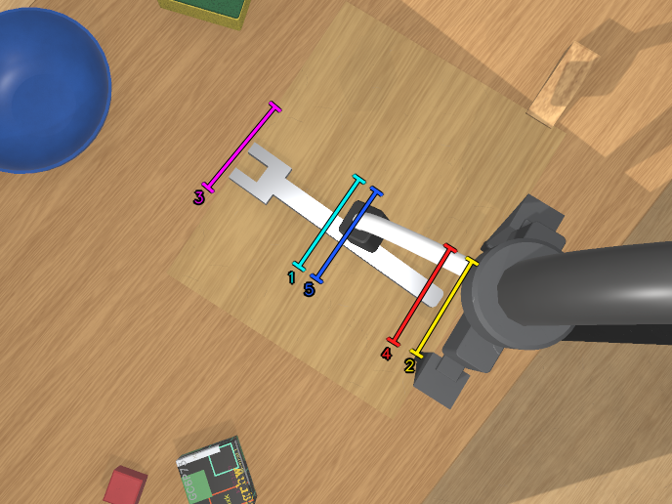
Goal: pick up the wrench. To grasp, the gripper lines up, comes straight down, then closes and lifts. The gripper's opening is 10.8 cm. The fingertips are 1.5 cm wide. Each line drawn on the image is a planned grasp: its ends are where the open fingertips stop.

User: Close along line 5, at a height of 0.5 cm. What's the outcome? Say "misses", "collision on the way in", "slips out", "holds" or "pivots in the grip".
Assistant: holds
